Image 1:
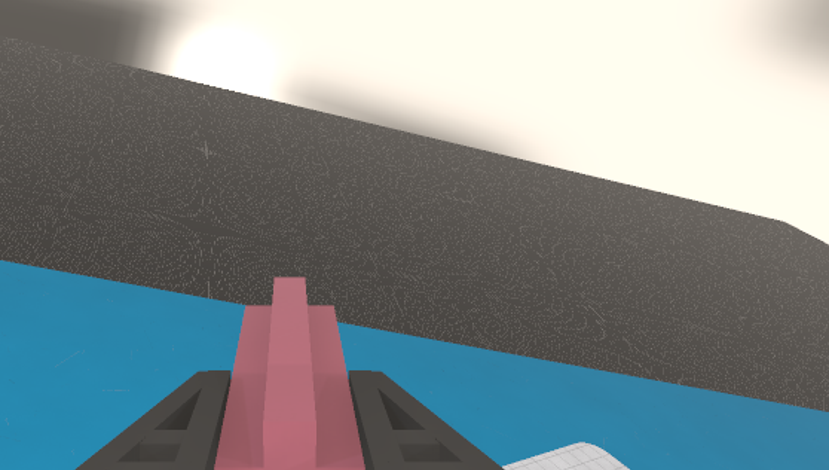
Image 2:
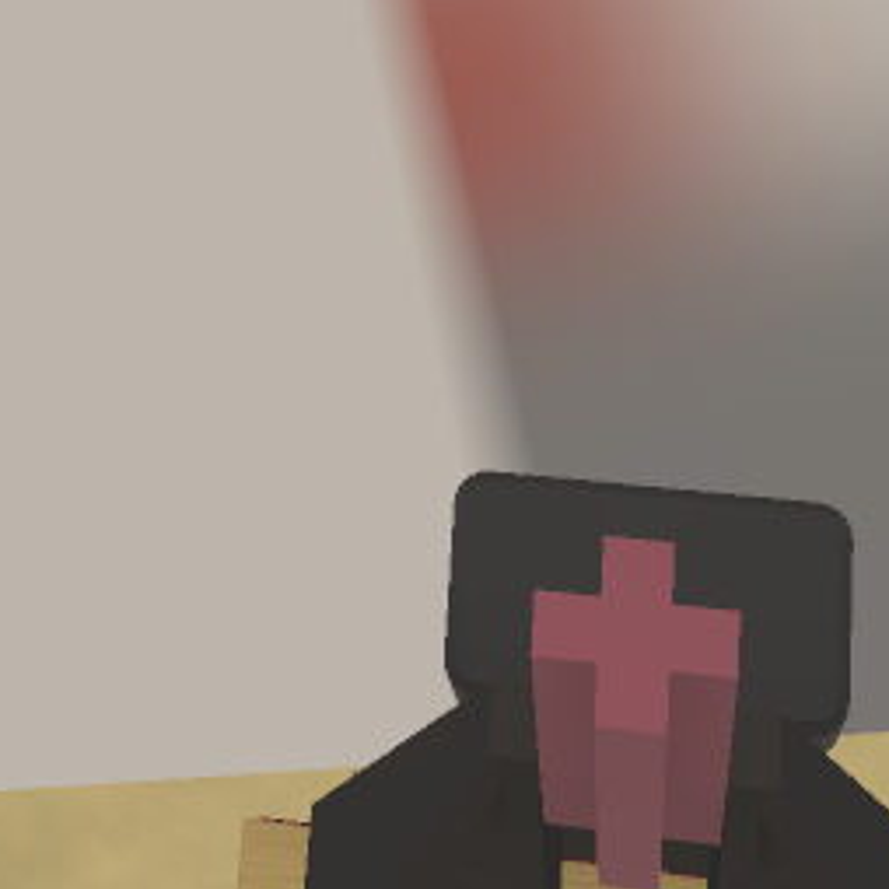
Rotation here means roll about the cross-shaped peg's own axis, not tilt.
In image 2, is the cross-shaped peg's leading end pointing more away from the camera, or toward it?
Toward
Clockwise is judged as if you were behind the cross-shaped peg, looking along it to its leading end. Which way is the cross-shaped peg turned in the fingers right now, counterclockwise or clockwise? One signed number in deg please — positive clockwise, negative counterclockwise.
0
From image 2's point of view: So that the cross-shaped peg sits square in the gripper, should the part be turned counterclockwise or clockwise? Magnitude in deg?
0°
